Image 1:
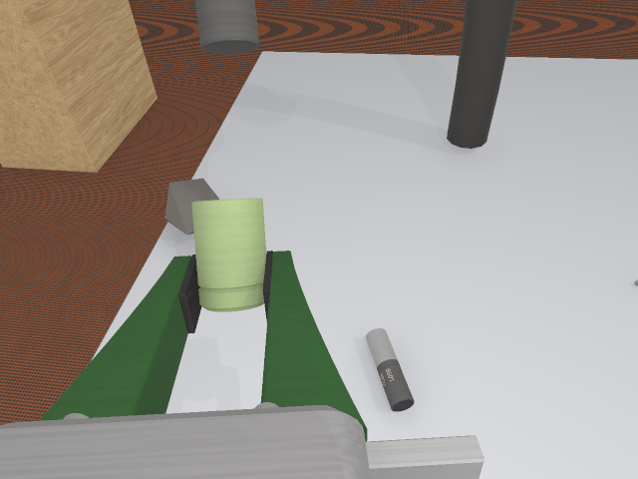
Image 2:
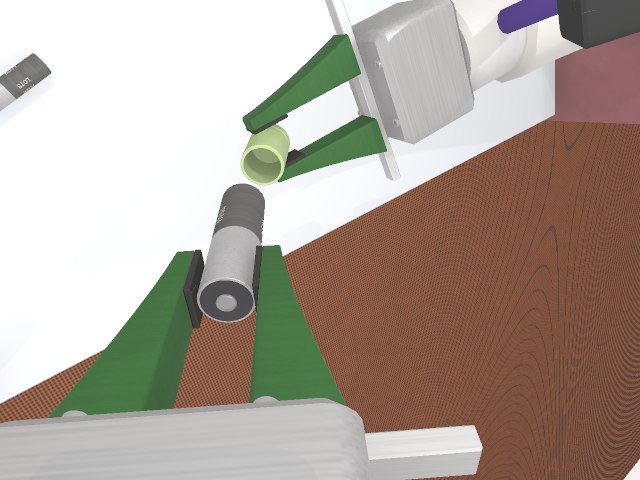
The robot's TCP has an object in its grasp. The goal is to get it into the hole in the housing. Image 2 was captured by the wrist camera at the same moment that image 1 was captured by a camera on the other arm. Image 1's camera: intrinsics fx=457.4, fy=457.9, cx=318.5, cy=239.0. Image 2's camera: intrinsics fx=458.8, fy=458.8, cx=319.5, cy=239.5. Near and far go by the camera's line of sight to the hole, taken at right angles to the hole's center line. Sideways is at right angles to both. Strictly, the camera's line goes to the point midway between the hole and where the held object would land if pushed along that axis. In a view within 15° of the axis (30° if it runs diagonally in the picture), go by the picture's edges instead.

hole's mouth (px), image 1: (227, 199)
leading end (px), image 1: (230, 48)
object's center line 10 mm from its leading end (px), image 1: (226, 14)
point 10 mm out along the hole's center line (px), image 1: (225, 169)
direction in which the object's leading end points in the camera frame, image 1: [0.08, 0.98, 0.17]
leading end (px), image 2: (243, 202)
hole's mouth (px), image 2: (262, 165)
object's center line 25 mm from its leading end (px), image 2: (238, 233)
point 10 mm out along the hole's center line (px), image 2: (259, 174)
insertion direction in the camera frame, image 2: [0.04, -0.55, 0.83]
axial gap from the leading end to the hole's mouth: 48 mm
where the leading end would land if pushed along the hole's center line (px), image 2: (259, 157)
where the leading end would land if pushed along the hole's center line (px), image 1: (241, 199)
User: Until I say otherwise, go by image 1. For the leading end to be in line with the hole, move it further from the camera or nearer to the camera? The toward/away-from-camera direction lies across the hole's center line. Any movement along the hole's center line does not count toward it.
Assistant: further
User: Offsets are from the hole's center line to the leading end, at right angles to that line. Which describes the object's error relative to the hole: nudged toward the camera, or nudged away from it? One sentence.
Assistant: It's nudged toward the camera.
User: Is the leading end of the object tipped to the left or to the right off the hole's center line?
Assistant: right
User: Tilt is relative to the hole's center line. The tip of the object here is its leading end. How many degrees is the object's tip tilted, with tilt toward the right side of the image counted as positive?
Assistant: 2°
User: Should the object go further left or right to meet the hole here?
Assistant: left
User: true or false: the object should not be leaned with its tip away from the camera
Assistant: true
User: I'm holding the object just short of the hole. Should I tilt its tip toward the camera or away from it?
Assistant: Toward the camera.
